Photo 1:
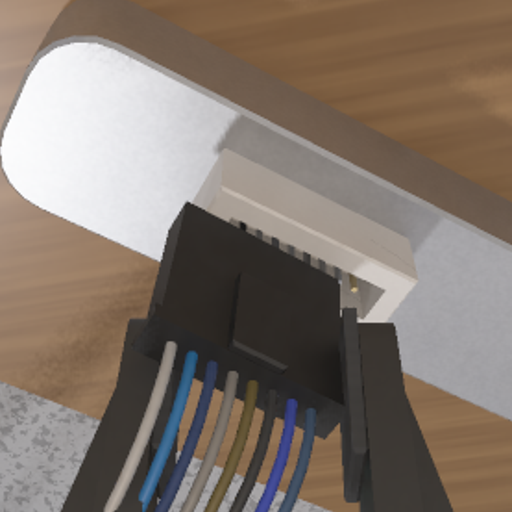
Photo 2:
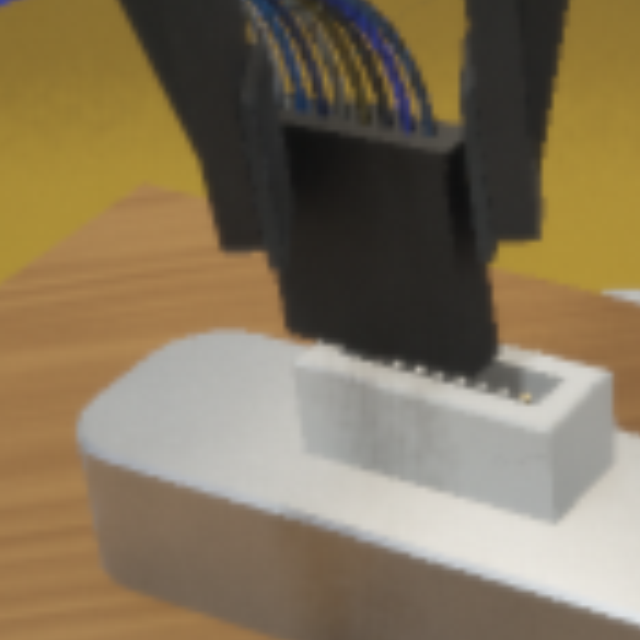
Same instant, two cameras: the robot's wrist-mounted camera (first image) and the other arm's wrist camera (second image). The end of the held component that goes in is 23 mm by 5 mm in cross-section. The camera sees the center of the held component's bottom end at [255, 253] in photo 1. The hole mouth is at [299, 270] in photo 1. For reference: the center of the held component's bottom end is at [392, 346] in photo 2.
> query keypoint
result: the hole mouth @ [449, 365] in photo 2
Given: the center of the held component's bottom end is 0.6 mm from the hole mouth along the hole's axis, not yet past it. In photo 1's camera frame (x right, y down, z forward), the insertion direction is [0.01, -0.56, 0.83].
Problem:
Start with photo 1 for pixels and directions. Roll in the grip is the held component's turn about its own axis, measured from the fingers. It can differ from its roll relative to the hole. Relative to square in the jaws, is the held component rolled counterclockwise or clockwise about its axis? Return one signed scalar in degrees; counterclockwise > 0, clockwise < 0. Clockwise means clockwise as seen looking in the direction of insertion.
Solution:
-29.3
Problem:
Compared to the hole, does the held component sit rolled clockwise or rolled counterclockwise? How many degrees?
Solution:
Clockwise, 1.1°
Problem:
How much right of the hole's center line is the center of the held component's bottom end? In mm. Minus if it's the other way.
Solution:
-5.9
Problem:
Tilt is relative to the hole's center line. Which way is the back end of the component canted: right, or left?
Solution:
It's canted left.
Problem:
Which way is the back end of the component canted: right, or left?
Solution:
It's canted left.
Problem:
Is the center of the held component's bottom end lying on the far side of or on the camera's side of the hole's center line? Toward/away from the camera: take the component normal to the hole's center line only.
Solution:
Camera's side
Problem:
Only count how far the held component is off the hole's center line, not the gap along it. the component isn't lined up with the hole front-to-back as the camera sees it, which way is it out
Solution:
forward, toward the camera
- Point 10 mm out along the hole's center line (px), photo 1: [302, 315]
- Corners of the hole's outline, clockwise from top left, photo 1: [231, 216], [386, 290], [363, 319], [211, 249]
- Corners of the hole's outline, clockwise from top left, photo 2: [336, 352], [367, 326], [566, 378], [536, 406]
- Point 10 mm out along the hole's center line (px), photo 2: [441, 278]
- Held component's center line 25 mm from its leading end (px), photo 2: [356, 122]
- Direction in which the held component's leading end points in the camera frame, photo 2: [0.11, 0.82, 0.56]
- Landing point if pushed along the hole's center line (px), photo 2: [393, 351]
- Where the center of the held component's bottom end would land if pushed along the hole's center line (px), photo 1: [255, 251]
